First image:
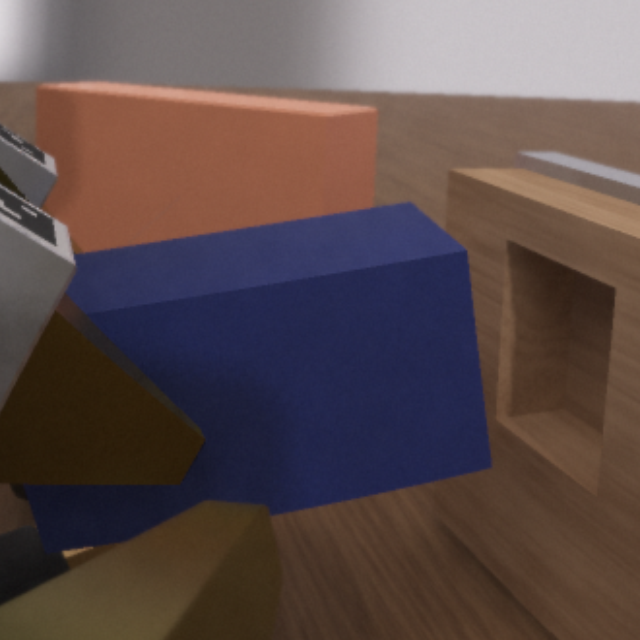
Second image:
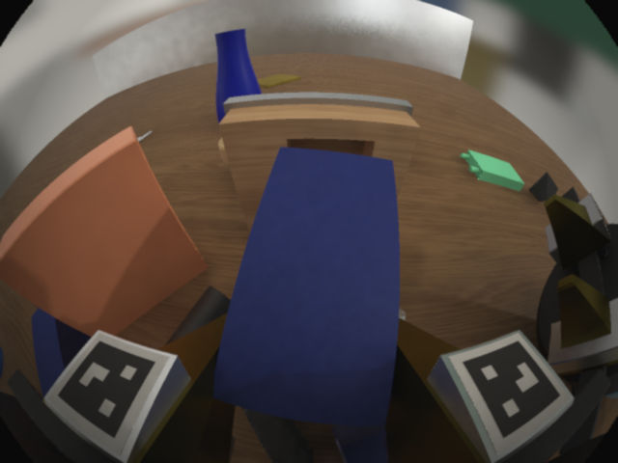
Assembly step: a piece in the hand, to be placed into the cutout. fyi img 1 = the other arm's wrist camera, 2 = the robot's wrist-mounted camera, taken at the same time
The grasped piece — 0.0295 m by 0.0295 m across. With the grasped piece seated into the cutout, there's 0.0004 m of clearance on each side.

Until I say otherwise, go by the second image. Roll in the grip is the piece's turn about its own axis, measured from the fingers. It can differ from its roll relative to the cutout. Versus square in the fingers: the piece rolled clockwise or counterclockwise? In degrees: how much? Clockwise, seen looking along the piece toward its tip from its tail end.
Counterclockwise, 1°
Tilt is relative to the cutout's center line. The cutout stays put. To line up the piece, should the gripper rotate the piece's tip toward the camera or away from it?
Rotate the tip 8° away from the camera.
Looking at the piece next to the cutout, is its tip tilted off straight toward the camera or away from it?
Its tip is tilted off toward the camera.
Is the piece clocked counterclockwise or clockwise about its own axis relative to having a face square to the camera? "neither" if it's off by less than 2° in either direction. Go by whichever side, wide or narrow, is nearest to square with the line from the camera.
neither
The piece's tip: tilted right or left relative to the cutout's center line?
Right
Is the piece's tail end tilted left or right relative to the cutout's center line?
Left
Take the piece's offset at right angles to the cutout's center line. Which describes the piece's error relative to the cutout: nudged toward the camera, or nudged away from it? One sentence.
It's nudged toward the camera.
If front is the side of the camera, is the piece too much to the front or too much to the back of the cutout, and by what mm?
Too much to the front, 7 mm.
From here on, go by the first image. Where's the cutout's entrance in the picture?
(549, 361)
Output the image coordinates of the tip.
(447, 326)
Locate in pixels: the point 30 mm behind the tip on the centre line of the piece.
(230, 367)
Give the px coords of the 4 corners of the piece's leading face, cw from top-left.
(410, 201), (467, 250), (492, 467), (433, 385)
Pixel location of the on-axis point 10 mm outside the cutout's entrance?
(487, 368)
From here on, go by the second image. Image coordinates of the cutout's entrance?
(329, 174)
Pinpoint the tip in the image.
(332, 188)
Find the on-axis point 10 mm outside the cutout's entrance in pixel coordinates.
(331, 191)
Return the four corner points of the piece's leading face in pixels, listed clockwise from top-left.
(280, 146), (392, 160), (369, 220), (289, 209)
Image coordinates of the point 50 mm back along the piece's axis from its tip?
(306, 367)
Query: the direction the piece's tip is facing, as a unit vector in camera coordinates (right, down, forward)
[0.16, -0.86, 0.48]
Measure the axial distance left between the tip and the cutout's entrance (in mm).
16 mm
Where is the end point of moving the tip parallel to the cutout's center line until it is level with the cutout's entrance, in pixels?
(329, 159)
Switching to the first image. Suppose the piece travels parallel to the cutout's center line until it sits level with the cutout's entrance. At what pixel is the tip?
(550, 317)
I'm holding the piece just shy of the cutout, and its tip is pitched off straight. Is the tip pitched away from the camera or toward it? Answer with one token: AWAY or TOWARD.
TOWARD
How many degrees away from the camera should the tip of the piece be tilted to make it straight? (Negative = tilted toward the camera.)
12°
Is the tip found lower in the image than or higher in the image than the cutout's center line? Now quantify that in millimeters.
Higher, 6 mm
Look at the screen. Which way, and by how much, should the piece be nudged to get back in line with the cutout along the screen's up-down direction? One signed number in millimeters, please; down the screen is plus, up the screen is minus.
+6 mm
